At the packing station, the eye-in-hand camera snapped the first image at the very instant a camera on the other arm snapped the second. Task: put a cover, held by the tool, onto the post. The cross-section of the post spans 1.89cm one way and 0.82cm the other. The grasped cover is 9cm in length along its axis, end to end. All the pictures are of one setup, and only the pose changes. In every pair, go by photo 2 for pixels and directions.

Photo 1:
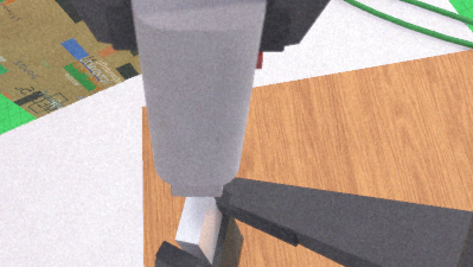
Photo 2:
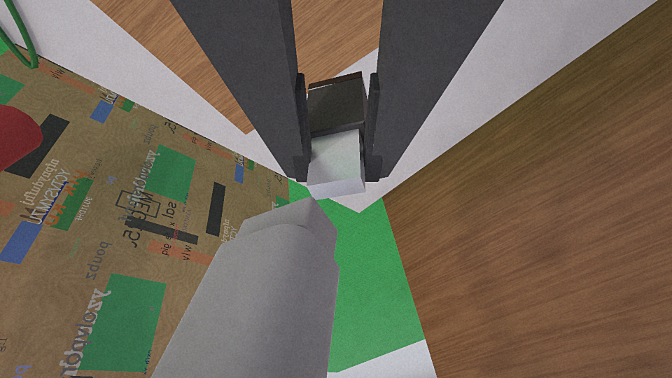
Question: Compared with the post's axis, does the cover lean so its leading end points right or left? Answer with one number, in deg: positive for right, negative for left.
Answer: 6.4
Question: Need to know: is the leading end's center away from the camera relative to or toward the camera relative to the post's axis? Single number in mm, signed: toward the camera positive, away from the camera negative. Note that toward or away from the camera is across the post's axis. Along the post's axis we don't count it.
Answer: -5.5
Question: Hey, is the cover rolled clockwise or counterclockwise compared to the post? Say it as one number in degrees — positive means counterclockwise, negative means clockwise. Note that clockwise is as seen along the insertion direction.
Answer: 13.6
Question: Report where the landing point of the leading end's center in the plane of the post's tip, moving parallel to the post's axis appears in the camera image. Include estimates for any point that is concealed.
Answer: (294, 195)

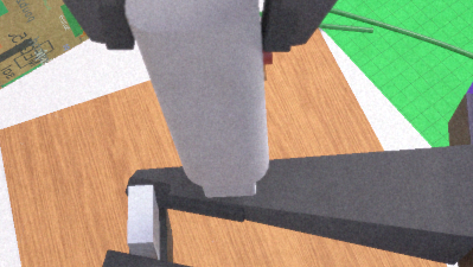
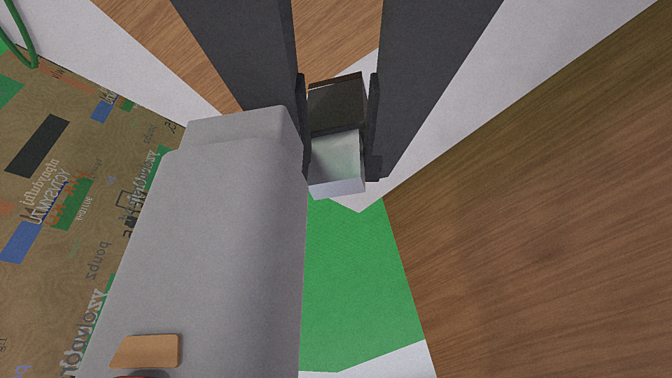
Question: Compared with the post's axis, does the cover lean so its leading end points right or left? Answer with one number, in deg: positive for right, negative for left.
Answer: -2.5
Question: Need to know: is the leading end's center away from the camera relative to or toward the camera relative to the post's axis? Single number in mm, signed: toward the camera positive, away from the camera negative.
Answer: 19.7
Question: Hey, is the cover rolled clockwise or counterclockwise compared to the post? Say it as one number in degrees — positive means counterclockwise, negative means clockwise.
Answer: -3.8
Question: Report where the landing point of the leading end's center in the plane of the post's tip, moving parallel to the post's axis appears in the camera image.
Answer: (249, 131)

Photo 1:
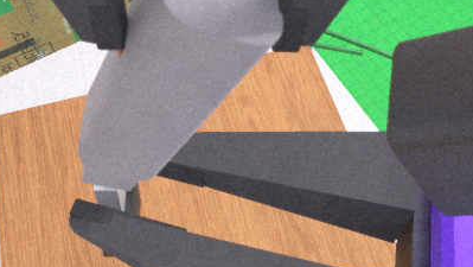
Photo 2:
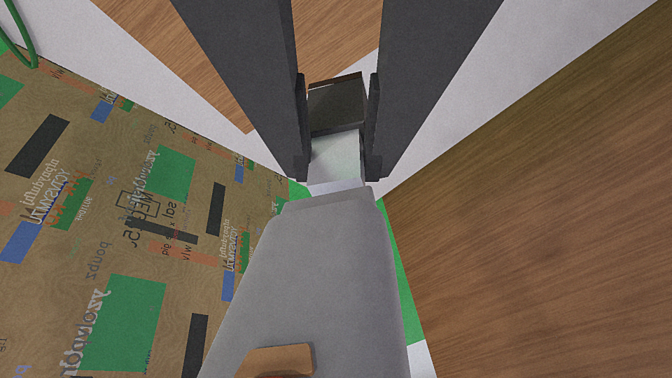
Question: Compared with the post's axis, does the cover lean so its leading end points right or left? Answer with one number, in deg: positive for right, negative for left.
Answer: 3.2
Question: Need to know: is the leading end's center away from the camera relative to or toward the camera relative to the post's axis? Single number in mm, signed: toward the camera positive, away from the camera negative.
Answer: 2.1
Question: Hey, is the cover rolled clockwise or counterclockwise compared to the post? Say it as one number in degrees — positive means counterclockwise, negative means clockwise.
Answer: 0.3
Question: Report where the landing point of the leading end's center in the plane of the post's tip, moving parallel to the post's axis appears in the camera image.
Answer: (334, 185)

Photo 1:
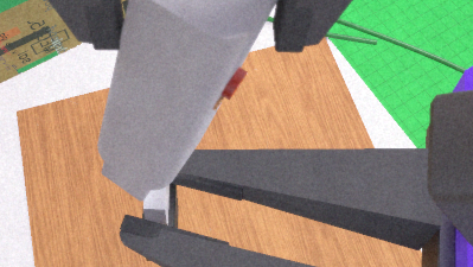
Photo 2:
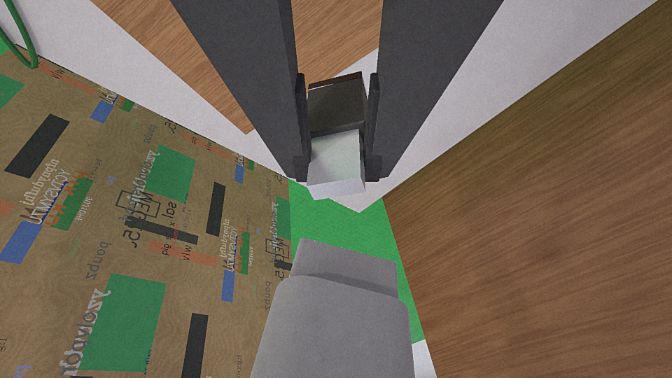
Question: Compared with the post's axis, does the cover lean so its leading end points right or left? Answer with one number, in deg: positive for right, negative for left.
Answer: 4.5
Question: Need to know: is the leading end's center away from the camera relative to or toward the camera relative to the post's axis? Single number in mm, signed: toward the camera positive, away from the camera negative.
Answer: -1.5
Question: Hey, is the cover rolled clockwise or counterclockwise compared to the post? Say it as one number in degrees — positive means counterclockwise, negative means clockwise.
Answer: -30.4
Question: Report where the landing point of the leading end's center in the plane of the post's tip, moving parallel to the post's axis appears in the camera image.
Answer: (342, 192)
